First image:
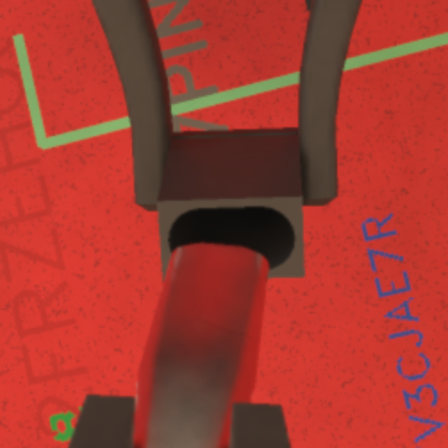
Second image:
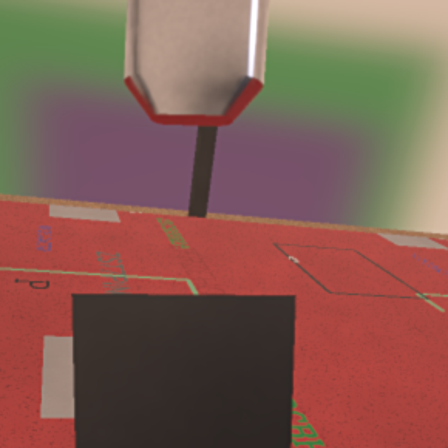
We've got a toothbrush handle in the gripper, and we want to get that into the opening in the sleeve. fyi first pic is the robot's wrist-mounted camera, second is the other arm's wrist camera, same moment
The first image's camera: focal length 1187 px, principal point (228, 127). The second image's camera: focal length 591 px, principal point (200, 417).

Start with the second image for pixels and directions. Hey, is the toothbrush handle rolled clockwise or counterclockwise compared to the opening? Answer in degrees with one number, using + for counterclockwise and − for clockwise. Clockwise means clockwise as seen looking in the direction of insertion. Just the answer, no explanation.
-6

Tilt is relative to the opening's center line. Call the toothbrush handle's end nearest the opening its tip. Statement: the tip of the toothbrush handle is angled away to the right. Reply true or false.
false

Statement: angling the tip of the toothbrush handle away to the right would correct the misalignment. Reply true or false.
true

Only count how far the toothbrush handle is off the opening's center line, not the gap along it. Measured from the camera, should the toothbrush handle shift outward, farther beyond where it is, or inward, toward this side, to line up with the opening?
Outward

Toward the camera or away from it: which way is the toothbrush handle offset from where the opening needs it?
Toward

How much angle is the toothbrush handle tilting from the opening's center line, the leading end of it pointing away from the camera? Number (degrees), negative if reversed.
-2
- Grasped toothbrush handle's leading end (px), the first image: (221, 254)
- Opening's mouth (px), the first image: (231, 239)
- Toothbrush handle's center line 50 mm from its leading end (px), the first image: (188, 421)
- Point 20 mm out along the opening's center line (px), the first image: (227, 286)
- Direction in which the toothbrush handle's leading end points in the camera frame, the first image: [0.08, -0.35, 0.93]
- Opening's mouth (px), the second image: (185, 297)
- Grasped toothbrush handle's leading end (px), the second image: (191, 120)
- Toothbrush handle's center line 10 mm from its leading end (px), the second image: (196, 31)
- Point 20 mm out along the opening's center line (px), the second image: (186, 143)
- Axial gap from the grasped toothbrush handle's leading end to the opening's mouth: 21 mm
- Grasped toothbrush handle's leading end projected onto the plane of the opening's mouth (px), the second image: (190, 295)
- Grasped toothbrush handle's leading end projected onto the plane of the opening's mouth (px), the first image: (225, 208)

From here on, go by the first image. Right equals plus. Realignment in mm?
2 mm

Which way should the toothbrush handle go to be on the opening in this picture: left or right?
right
